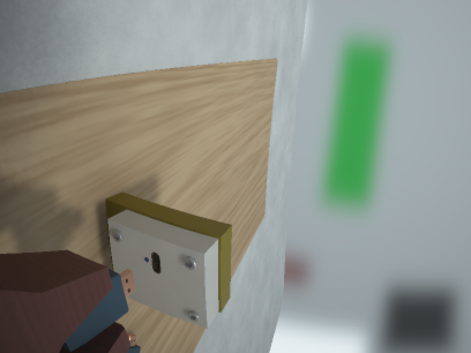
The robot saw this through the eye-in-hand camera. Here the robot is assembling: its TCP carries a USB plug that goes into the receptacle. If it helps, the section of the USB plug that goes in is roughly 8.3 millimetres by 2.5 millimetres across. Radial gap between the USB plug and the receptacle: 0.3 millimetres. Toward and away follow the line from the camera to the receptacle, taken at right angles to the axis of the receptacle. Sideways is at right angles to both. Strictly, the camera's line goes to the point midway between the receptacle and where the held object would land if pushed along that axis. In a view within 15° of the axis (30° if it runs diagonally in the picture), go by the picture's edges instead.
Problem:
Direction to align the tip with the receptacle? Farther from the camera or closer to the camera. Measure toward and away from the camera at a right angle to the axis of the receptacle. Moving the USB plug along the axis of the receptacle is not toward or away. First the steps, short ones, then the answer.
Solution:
Tip at (131, 279), receptacle at (156, 263)
Gap along the axis ≈ 22.9 mm
Pushed straight in, it lands at (166, 251)
Its miss has a component of 15.4 px closer to the camera
Scale that way ≈ 1.74 px/mm
Offset = 15.4 / 1.74 = 8.9 mm
Answer: farther
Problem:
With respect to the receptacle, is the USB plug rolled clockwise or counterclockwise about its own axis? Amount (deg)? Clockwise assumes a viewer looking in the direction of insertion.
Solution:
counterclockwise, 5°
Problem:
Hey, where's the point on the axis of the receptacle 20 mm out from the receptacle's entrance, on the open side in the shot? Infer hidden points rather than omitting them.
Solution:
(127, 287)
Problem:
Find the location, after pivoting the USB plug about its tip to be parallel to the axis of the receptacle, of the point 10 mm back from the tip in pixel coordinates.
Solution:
(113, 295)
